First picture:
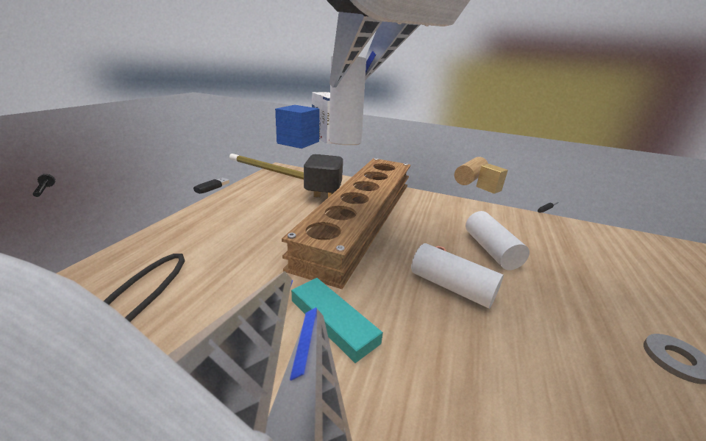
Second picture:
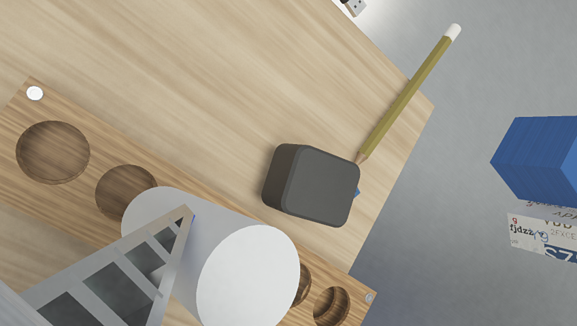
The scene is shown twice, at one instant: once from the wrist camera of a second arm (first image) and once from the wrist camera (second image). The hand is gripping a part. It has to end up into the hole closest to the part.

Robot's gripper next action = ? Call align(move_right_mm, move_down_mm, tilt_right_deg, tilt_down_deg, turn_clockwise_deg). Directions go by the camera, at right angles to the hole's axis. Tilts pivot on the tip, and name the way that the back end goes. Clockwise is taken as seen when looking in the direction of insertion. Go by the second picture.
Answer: align(-4.0, -1.6, -8, -1, 0)
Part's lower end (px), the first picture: (345, 143)
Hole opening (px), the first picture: (340, 212)
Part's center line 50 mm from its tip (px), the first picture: (347, 75)
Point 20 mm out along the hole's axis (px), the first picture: (341, 191)
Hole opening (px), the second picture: (127, 193)
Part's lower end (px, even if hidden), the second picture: (160, 223)
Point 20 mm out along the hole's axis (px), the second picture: (133, 200)
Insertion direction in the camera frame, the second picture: [-0.47, -0.08, 0.88]
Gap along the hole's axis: 60 mm
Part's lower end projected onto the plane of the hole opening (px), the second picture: (136, 196)
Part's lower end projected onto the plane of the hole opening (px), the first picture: (341, 210)
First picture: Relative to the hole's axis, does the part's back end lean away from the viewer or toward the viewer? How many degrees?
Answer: Away, 8°
